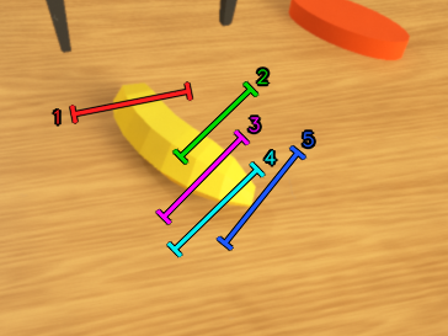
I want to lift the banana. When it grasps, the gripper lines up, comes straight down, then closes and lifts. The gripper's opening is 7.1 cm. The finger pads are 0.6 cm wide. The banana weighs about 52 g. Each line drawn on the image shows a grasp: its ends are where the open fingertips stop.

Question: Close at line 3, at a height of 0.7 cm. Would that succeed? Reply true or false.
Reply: true
